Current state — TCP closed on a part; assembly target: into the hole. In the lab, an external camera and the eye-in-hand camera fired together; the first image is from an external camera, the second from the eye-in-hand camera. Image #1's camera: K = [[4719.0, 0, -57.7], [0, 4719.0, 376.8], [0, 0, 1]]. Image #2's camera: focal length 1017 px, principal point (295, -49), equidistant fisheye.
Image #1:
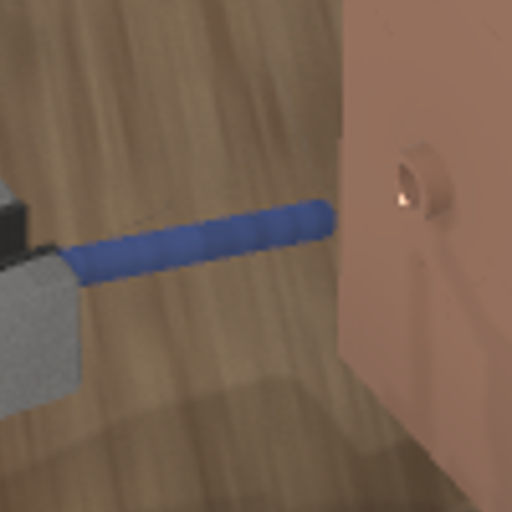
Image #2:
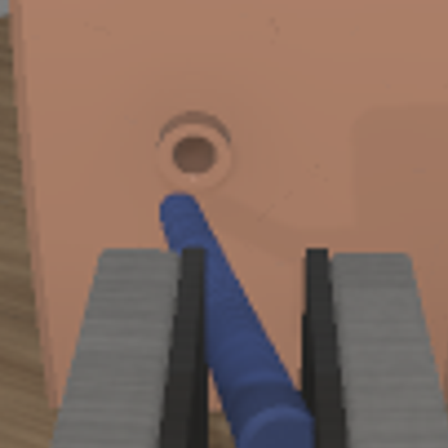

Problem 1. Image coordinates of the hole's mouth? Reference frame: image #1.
(407, 186)
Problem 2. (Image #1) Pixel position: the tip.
(326, 218)
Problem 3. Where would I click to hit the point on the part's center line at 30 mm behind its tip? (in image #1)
(134, 255)
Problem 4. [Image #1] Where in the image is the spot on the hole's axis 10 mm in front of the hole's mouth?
(336, 214)
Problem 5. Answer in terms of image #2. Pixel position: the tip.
(179, 211)
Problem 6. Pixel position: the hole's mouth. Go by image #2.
(194, 157)
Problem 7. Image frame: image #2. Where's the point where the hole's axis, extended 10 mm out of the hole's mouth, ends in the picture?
(192, 197)
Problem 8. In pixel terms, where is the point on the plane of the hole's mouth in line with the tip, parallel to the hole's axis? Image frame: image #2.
(181, 168)
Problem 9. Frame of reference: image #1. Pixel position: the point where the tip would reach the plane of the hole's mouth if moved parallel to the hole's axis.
(400, 189)
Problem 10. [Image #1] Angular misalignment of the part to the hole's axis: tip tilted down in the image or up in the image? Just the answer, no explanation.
down
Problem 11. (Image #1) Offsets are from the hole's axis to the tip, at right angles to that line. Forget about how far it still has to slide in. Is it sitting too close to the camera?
No
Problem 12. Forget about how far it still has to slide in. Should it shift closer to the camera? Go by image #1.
Yes
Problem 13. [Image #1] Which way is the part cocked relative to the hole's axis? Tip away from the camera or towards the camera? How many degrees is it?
away, 18 degrees
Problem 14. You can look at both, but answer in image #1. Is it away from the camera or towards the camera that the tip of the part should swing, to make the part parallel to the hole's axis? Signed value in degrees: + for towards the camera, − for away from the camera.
18
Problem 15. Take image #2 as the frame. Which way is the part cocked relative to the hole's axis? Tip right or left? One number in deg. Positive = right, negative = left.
-6
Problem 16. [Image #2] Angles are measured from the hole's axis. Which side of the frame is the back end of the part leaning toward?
Right
